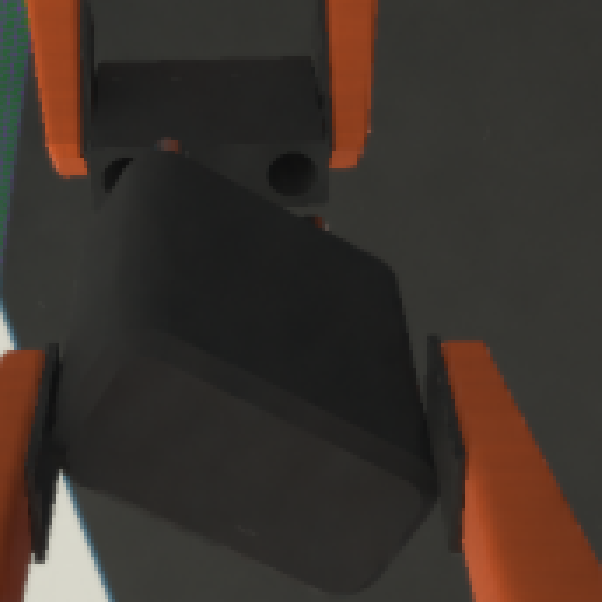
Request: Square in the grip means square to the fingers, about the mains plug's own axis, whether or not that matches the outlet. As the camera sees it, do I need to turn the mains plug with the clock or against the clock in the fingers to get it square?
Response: against
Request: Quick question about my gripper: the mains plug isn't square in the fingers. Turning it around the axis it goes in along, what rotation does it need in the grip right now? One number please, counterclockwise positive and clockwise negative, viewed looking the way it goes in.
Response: 31.5°
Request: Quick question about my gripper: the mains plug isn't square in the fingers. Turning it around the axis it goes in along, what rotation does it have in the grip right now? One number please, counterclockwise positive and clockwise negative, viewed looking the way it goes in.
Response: -31.5°
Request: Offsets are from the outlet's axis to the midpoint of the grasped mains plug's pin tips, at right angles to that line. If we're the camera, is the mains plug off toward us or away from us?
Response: away from us
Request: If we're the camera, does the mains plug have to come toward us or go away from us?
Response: toward us
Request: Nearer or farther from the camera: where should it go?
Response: nearer
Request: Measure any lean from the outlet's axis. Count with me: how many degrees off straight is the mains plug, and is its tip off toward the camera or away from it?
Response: 3.3 degrees, away from the camera.
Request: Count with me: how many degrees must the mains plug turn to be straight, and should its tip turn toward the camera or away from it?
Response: 3.3 degrees, toward the camera.
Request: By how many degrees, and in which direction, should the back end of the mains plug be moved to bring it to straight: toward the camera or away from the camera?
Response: 3.3°, away from the camera
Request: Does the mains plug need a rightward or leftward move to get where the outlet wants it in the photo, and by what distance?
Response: Leftward, 3.4 mm
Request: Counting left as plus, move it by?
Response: 3.4 mm
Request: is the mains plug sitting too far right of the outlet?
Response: yes
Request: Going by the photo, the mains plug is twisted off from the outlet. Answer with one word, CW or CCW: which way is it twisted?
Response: CW
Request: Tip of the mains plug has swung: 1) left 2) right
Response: 2
